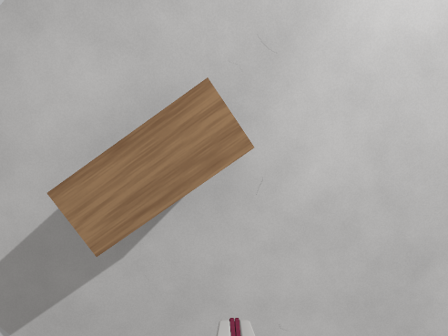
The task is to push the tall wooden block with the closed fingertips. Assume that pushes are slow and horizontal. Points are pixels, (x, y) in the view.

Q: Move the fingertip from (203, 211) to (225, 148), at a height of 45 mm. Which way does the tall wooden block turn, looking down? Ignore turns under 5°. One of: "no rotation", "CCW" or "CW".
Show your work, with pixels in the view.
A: In the view, it goes mostly up.
The center of mass is at (160, 163).
The push's line passes right of the center of mass.
Pushing up, right of the center of mass, turns it counterclockwise.
Answer: CCW
